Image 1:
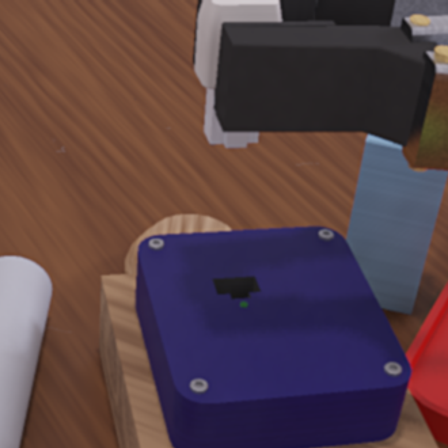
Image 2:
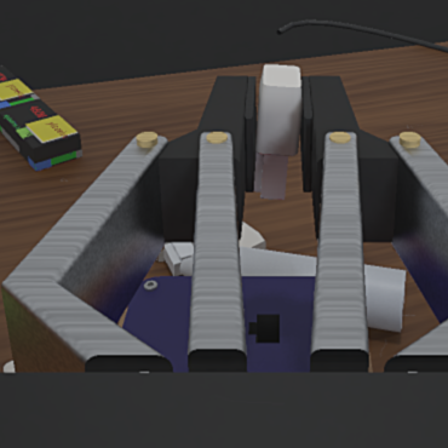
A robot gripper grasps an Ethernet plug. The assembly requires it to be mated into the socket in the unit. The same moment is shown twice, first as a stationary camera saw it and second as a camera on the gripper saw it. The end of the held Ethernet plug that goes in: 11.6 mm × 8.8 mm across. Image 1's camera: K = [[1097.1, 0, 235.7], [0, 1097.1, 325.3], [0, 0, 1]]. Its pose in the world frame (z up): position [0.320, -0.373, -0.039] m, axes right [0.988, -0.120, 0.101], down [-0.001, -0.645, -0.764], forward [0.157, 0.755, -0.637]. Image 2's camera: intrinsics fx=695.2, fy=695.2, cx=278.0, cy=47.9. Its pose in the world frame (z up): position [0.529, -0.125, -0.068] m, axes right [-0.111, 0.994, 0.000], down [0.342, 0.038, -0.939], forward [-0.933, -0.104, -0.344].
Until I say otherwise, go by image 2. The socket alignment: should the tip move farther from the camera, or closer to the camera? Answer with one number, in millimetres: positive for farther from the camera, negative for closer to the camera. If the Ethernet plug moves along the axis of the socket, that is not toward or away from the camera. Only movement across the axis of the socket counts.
-6
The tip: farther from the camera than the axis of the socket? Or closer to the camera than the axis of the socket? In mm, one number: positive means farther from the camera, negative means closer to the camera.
6
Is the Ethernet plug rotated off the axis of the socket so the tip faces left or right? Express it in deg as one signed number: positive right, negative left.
-4
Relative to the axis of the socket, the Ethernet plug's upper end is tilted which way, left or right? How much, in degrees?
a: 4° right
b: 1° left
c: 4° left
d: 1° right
a
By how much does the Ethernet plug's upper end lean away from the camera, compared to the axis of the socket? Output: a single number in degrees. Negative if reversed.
0
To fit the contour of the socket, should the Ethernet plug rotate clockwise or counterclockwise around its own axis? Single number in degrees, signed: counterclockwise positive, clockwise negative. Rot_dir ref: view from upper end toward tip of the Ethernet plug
0
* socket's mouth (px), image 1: (236, 285)
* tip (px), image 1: (230, 137)
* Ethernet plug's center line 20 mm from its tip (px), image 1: (237, 58)
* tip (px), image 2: (272, 188)
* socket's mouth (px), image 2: (267, 328)
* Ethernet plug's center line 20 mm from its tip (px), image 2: (277, 124)
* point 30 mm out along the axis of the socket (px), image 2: (267, 242)
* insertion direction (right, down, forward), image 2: [0.00, 0.94, 0.34]
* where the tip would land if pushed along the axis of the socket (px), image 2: (273, 314)
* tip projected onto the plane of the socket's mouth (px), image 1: (214, 283)
